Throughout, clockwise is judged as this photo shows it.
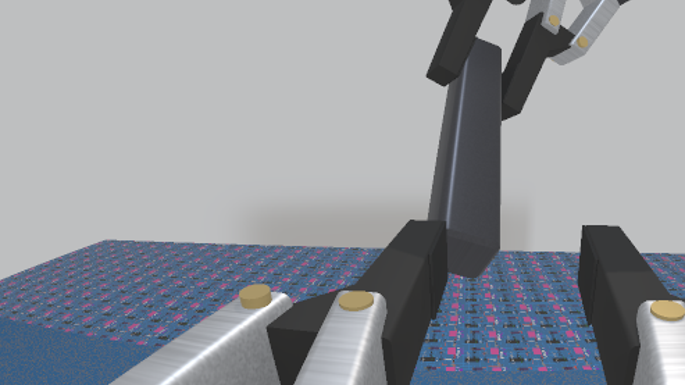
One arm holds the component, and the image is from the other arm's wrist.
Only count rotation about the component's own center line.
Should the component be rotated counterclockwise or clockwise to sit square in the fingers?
Clockwise
